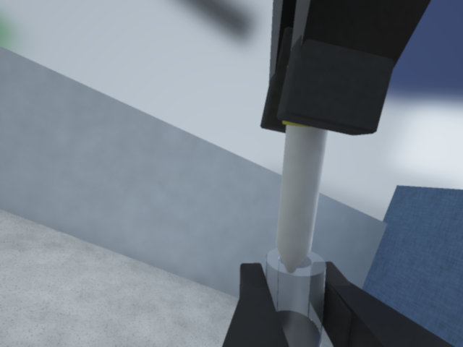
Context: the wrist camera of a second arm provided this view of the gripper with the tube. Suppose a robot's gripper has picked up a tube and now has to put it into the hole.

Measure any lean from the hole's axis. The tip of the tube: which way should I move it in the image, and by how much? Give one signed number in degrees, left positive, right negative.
-3.6°
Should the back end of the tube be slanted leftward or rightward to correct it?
It should be slanted leftward.
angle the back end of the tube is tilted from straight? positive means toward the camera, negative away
+9.6°
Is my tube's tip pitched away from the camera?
Yes.
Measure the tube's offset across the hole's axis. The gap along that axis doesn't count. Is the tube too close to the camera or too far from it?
Too close
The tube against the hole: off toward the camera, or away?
toward the camera
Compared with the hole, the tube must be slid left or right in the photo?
Right
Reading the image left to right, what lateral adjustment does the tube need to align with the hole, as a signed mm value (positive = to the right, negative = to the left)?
+1 mm
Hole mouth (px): [294, 259]
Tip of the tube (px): [290, 270]
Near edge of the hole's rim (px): [294, 267]
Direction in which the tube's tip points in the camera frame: [-0.02, 0.95, 0.31]
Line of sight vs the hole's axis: 62.8°
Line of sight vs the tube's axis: 50.8°
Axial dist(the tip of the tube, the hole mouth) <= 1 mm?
Yes
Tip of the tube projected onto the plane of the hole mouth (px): [290, 271]
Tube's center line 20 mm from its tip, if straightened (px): [292, 208]
